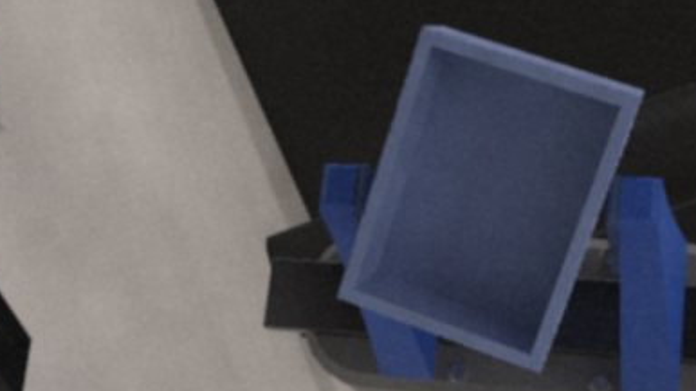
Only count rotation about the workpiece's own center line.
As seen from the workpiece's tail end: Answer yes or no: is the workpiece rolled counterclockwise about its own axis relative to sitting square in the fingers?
yes
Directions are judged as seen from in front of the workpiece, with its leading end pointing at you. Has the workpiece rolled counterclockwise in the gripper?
no
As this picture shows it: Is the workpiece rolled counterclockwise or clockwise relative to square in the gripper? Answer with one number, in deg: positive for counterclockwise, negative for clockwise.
-16
